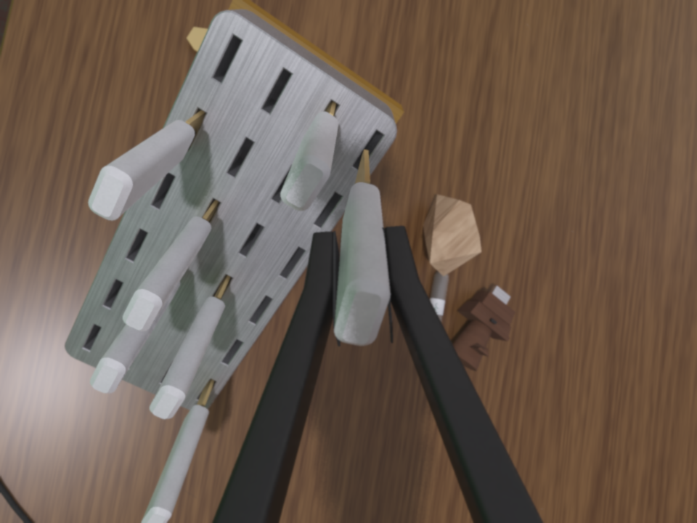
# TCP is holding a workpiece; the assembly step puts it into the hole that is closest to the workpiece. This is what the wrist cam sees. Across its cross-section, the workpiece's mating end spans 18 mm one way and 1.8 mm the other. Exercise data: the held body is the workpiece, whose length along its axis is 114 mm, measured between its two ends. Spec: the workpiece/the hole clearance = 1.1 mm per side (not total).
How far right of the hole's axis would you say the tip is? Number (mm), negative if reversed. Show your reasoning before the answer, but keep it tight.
Tip at (360, 165), hole at (367, 151)
Gap along the axis ≈ 21.0 mm
Pushed straight in, it lands at (360, 151)
Its miss has a component of 7.3 px left
Scale that way ≈ 2.14 px/mm
Offset = 7.3 / 2.14 = 3.4 mm
Final answer: -3.4
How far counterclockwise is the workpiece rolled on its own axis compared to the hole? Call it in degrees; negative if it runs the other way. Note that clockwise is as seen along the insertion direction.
19
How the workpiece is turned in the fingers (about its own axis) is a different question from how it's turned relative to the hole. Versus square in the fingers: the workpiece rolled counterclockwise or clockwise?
Clockwise
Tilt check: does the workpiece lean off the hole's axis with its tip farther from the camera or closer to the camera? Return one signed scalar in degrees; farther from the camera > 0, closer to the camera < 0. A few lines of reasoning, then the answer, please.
If it were straight, the workpiece would be seen about 17° from end-on
It's seen about 17° from end-on
Its tail end leans 17 - 17 = 0°
Final answer: 0
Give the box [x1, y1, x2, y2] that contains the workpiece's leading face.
[356, 153, 364, 176]
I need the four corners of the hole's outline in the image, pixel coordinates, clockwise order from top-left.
(376, 130), (383, 135), (359, 171), (352, 166)
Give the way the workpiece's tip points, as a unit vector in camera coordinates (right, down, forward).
[0.02, -0.47, 0.88]
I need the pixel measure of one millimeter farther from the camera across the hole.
2.1
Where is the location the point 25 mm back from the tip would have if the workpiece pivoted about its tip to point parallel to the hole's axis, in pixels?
(360, 184)
